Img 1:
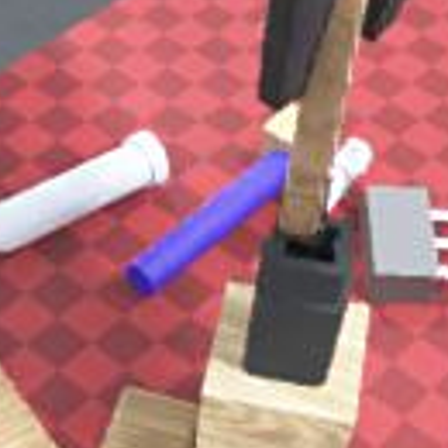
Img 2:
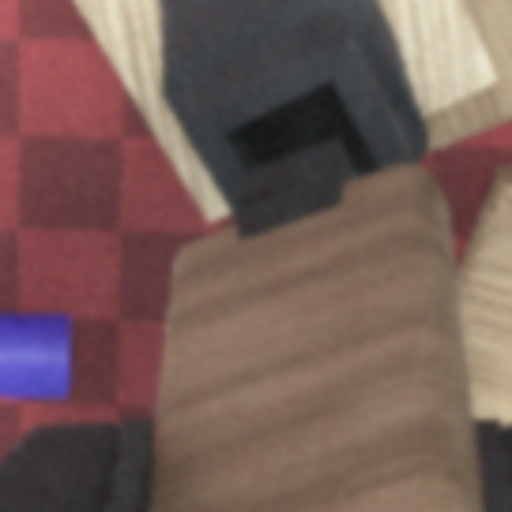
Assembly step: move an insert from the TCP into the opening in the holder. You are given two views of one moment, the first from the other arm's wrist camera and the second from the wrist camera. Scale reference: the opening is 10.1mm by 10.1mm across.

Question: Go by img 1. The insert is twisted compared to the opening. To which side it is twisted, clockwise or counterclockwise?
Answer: Clockwise
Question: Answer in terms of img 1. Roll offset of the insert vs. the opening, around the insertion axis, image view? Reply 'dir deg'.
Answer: cw 4
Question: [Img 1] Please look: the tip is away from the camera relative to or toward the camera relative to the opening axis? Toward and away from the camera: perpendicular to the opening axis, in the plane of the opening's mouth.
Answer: away
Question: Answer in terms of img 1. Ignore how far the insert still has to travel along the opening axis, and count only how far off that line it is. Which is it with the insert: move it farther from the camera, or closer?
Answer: Move it closer to the camera, 1.0 mm.
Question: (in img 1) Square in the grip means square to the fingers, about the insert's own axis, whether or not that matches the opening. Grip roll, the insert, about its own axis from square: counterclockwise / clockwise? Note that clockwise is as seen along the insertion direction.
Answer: counterclockwise
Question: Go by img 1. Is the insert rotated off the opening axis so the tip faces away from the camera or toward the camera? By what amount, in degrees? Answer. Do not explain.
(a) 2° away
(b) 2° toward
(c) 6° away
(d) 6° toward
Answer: d
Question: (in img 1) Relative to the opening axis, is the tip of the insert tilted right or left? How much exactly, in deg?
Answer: 1° right
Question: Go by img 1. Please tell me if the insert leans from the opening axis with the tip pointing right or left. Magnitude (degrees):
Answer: 1° right
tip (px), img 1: (300, 228)
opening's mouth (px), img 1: (312, 241)
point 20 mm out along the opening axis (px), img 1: (329, 164)
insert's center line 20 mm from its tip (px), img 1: (316, 143)
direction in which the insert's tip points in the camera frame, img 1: [-0.05, 0.64, 0.77]
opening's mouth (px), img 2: (305, 154)
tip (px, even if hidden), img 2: (310, 195)
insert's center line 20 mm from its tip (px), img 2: (309, 319)
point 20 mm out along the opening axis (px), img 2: (325, 260)
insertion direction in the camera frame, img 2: [-0.08, -0.48, 0.87]
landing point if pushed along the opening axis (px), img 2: (308, 186)
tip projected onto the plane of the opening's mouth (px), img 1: (298, 235)
